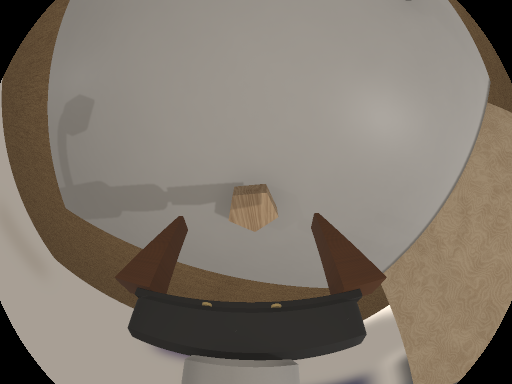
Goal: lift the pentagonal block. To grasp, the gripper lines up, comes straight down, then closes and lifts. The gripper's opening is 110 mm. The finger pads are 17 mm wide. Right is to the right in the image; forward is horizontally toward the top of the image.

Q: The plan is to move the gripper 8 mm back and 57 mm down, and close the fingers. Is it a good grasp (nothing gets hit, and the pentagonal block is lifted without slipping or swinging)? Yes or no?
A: Yes

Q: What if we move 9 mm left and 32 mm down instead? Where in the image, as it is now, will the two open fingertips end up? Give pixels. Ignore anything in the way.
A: (187, 201) and (295, 199)

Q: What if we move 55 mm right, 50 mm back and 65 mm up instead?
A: (246, 319) and (368, 302)
